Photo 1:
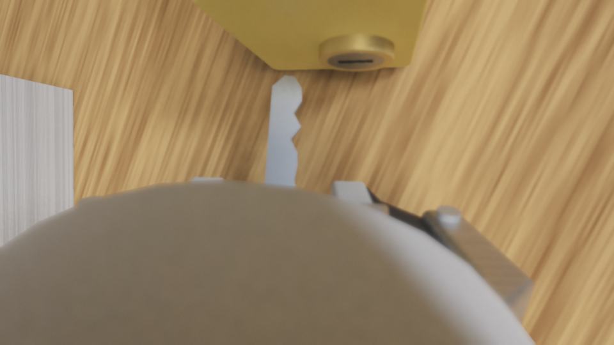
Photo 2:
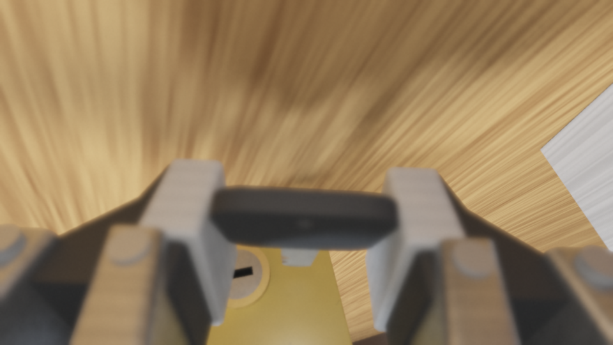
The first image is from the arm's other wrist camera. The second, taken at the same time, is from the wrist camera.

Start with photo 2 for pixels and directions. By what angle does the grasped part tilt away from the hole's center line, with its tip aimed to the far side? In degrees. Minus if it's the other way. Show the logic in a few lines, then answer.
If it were straight, the grasped part would be seen about 16° from end-on
It's seen about 7° from end-on
Its rear end leans 16 - 7 = 9° to the near side, so its tip points to the far side
So: 9
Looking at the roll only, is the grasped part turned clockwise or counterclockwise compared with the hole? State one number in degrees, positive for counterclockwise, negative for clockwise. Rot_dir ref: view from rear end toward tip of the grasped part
-14
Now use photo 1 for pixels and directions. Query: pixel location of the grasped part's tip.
[289, 77]
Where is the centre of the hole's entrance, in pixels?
[355, 61]
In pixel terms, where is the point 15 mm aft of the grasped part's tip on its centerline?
[285, 133]
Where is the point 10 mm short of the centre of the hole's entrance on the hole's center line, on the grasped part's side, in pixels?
[353, 100]
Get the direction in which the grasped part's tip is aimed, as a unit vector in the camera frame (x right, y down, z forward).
[0.07, -0.99, 0.10]
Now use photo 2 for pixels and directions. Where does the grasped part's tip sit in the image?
[295, 262]
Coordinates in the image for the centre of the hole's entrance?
[237, 273]
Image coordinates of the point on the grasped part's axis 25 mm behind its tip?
[298, 248]
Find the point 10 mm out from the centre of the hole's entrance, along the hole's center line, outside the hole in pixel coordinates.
[232, 264]
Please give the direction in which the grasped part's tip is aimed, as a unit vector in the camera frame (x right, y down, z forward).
[-0.06, 0.38, 0.92]
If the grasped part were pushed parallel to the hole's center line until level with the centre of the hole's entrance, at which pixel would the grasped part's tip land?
[295, 266]
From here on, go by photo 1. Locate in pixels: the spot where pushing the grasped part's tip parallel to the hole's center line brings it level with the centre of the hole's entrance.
[290, 62]
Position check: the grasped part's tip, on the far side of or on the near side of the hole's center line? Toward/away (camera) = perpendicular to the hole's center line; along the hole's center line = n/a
Far side
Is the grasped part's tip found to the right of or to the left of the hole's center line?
Left
